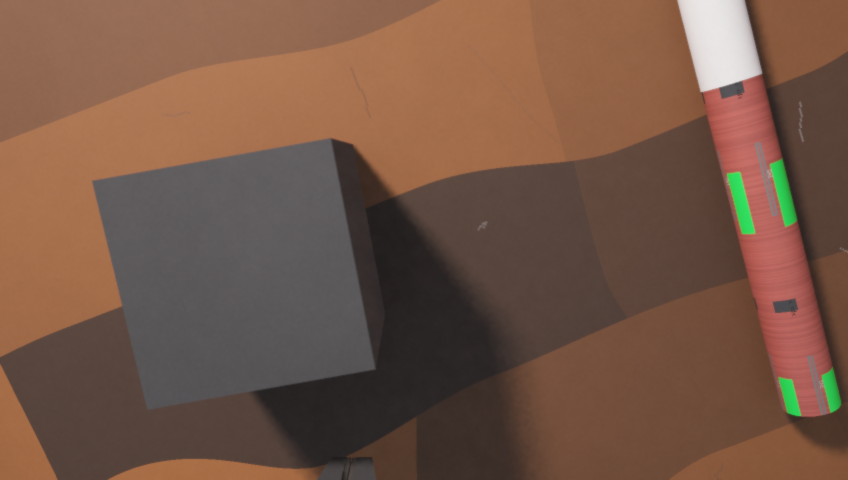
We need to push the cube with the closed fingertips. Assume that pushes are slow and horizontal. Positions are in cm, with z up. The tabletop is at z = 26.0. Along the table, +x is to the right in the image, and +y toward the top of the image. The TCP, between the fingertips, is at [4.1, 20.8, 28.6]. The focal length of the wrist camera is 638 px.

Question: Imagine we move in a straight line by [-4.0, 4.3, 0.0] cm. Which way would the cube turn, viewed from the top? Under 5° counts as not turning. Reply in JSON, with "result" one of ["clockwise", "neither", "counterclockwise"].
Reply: {"result": "clockwise"}
